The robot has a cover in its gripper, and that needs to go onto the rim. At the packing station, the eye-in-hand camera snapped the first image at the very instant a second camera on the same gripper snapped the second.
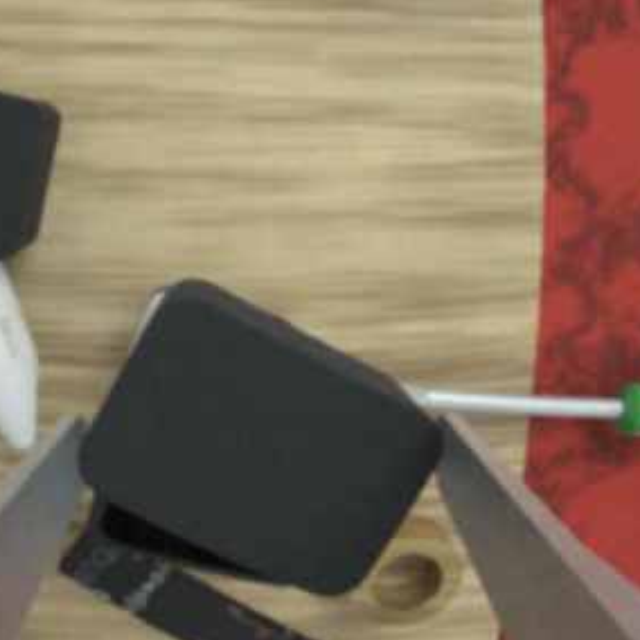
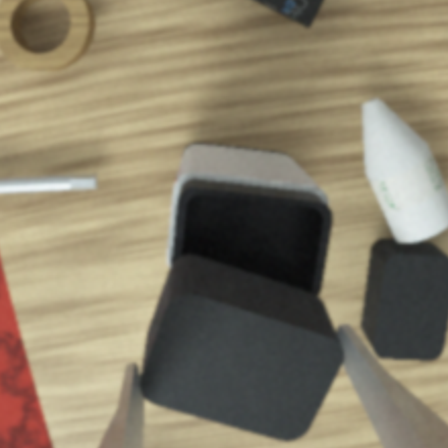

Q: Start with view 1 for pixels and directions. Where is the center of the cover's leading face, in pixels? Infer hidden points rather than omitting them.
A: (253, 408)
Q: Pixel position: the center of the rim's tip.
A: (211, 508)
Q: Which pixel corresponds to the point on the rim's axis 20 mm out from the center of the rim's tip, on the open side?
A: (211, 570)
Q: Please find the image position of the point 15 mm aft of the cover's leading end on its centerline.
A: (258, 436)
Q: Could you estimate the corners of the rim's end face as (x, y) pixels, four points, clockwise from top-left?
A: (115, 410), (346, 466), (299, 591), (81, 541)
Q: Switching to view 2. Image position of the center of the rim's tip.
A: (251, 246)
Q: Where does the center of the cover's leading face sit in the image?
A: (236, 325)
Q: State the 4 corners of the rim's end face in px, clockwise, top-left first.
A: (178, 185), (335, 204), (319, 304), (168, 288)
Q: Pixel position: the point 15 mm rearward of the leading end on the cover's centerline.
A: (239, 352)
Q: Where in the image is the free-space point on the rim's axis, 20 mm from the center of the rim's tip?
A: (256, 268)
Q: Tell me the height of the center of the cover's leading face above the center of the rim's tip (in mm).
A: 2.2
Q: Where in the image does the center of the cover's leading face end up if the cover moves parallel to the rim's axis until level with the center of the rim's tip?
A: (235, 322)
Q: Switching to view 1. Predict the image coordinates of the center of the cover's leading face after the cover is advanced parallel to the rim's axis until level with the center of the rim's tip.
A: (253, 403)
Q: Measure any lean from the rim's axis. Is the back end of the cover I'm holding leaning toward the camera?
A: Yes.
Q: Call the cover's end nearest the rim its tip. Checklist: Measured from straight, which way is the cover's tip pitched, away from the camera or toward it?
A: The tip is pitched 5° away from the camera.
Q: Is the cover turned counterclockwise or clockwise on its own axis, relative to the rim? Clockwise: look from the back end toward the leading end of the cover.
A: clockwise
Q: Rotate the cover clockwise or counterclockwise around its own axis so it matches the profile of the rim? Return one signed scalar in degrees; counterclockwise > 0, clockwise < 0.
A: 13
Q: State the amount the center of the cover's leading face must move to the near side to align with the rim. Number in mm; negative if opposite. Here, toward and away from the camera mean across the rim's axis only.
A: -19.6
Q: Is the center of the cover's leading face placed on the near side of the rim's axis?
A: yes
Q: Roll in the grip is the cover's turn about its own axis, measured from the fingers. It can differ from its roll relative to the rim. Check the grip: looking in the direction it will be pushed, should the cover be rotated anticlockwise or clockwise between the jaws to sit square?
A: It should be rotated anticlockwise between the jaws.
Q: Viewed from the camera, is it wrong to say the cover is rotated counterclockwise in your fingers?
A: Yes
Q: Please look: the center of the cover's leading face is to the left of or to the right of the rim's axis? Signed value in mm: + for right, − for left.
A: 7.9
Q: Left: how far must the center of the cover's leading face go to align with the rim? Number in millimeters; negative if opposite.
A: 7.9
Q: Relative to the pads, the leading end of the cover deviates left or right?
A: left
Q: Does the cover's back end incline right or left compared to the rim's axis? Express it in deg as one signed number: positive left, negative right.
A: 0
